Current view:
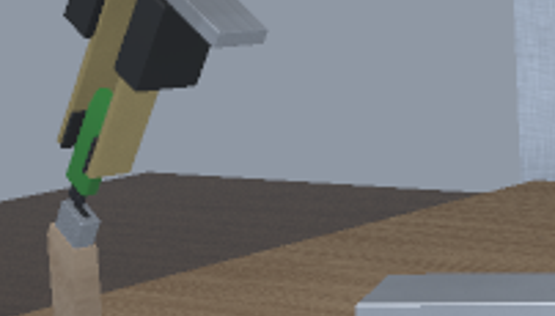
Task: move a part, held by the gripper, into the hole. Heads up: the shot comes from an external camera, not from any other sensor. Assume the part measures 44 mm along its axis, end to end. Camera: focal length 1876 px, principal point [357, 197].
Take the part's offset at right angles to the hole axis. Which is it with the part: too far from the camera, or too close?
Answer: Too far from the camera, 3.9 mm.

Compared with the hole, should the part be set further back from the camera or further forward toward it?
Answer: Further forward

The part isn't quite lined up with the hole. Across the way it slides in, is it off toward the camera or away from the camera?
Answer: away

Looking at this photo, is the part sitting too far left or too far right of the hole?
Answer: It's sitting too far left.

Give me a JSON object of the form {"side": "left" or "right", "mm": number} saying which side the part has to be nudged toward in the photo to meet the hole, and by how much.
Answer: {"side": "right", "mm": 3.1}
